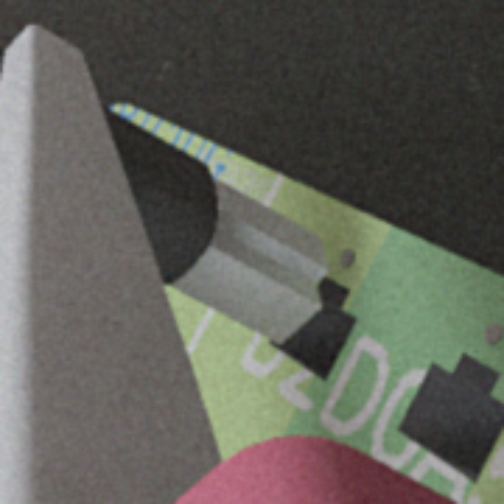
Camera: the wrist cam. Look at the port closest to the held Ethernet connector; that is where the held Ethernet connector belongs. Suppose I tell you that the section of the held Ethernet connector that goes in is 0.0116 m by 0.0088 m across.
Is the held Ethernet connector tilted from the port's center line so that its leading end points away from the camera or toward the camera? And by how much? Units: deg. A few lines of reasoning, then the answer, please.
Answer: Leading end at (292, 285)
20 mm back along its center line: (143, 204)
If it were straight, that would be at (145, 202)
The difference has a component of 0.8 px away from the camera
At about 4.67 px/mm, that's 0.8 / 4.67 = 0.2 mm
Its tail end leans asin(0.2 / 20) = 1° that way, so its leading end points toward the camera
Final answer: Toward, 1°
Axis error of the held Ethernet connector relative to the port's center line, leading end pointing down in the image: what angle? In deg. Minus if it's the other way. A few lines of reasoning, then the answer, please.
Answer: Leading end at (292, 285)
20 mm back along its center line: (143, 204)
If it were straight, that would be at (145, 202)
The difference has a component of 2.3 px down in the image
At about 9.86 px/mm, that's 2.3 / 9.86 = 0.2 mm
Its tail end leans asin(0.2 / 20) = 1° that way, so its leading end points up in the image
Final answer: -1
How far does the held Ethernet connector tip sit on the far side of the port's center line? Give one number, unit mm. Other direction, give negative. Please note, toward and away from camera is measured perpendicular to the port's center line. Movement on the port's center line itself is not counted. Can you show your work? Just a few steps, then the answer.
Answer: Leading end at (292, 285), port at (311, 331)
Gap along the axis ≈ 5.1 mm
Pushed straight in, it lands at (328, 306)
Its miss has a component of 3.6 px toward the camera
Scale that way ≈ 5.64 px/mm
Offset = 3.6 / 5.64 = 0.6 mm
Final answer: -0.6
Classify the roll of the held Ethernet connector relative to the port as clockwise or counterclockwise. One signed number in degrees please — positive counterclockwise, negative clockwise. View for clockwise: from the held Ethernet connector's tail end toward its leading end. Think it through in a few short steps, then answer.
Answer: Across its leading end, its midline runs from (265, 310) to (319, 260)
Matched to the port, that would run from (273, 323) to (311, 248)
So it's rolled about 32° clockwise
Final answer: -32
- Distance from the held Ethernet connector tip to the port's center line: 3.3 mm
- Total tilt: 1°
